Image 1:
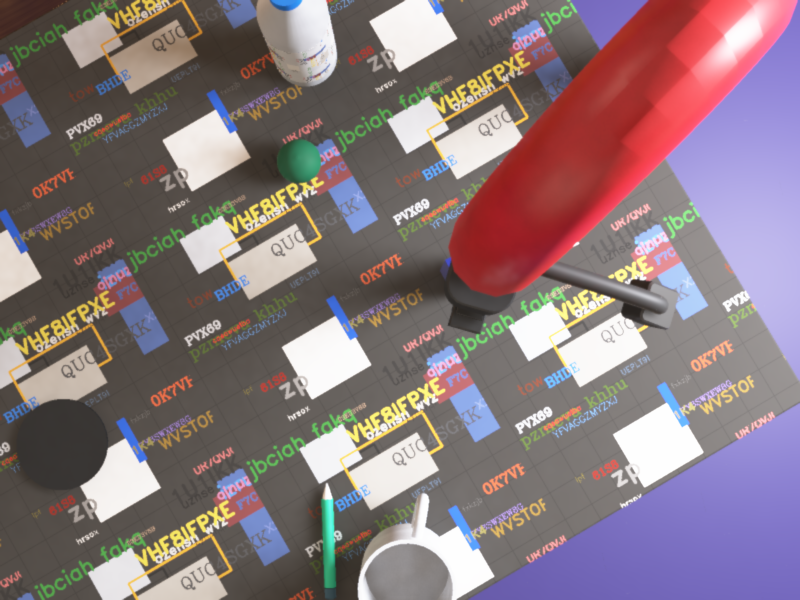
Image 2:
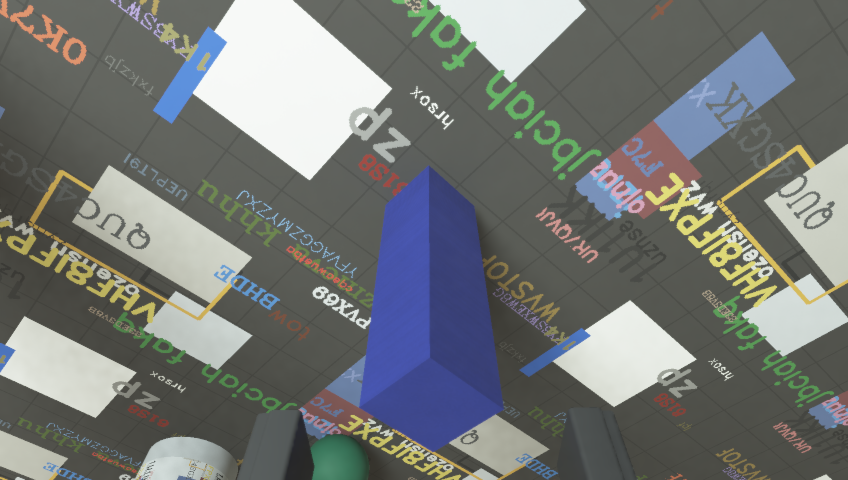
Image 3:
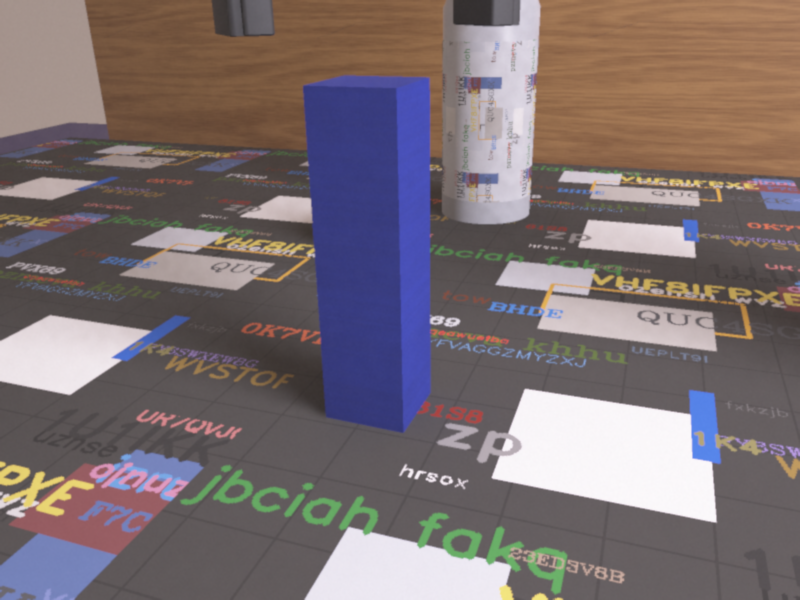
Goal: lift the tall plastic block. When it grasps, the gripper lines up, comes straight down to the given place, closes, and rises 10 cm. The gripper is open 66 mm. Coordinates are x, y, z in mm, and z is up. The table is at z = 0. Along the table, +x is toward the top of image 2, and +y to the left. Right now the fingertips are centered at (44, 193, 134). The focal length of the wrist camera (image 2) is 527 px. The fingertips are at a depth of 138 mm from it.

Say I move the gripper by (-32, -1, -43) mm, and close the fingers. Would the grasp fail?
Yes

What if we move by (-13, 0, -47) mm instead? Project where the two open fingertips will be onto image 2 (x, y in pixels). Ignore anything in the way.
(338, 345) and (527, 343)

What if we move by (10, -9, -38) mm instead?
(356, 313) and (569, 311)

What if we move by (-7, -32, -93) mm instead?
(429, 256) and (588, 254)

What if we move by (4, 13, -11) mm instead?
(267, 394) and (507, 392)
